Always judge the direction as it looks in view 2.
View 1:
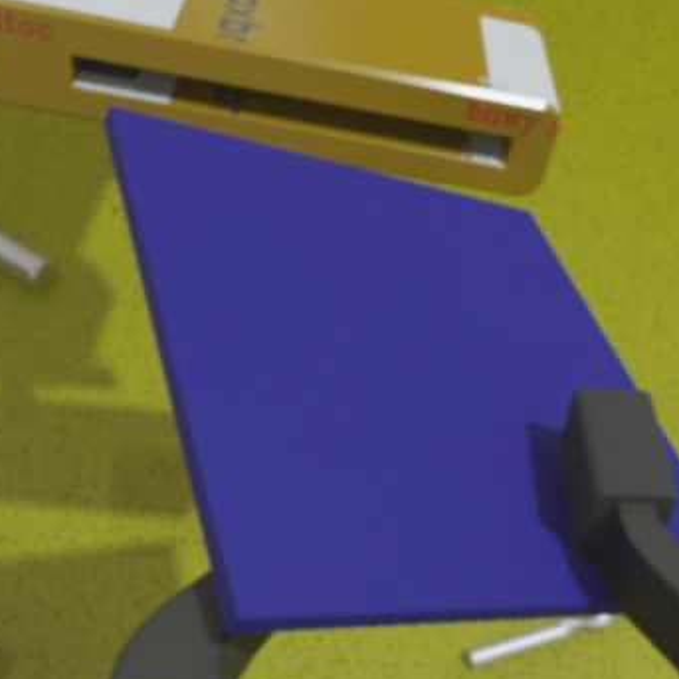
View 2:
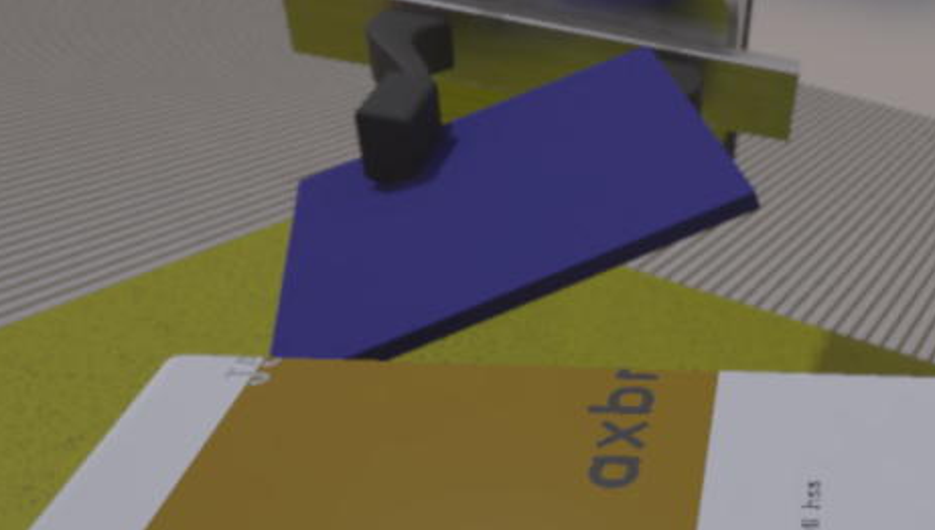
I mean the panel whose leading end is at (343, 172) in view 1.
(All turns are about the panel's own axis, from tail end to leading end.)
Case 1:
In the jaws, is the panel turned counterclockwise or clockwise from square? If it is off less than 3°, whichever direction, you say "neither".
Counterclockwise
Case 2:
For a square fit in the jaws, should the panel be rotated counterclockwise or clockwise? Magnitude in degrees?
26° clockwise
